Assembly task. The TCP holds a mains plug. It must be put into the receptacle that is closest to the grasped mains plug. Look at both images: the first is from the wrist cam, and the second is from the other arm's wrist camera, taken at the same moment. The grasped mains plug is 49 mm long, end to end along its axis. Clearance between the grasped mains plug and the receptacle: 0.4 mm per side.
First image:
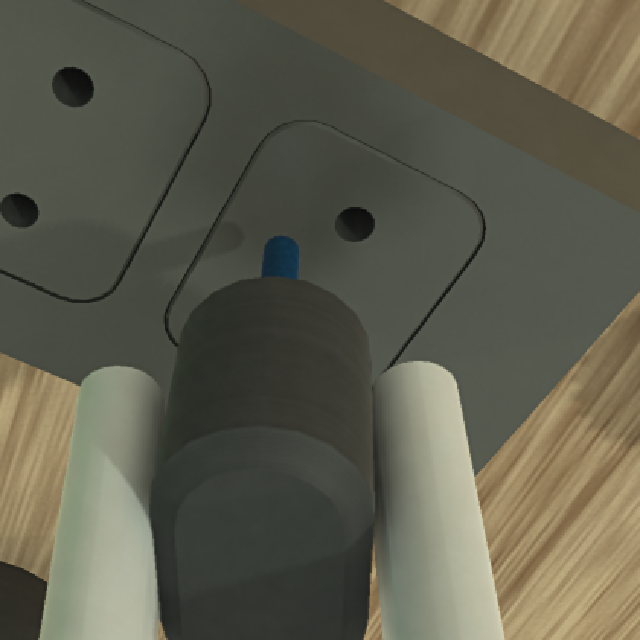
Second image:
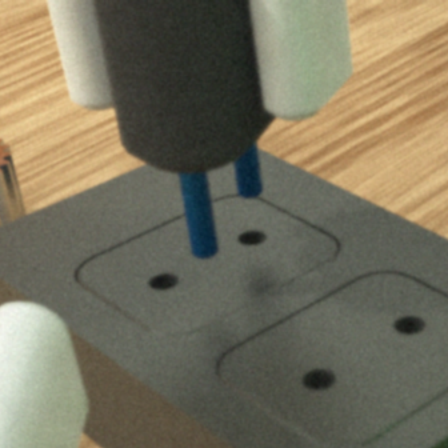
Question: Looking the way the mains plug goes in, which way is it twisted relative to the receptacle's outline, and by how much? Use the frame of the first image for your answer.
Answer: Counterclockwise, 28°
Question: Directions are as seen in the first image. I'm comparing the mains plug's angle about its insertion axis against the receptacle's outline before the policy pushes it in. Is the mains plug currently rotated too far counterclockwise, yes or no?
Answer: Yes.
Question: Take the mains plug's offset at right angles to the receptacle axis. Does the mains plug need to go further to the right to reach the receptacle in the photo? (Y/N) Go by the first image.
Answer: Y
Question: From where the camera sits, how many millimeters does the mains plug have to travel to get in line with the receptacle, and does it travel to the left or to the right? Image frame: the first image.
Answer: 4.5 mm, to the right
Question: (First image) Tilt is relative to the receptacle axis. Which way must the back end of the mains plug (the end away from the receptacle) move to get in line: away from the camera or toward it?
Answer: Away from the camera
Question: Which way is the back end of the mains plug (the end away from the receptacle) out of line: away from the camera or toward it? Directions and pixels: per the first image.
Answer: Toward it
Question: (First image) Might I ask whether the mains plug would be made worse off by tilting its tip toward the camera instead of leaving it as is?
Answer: No
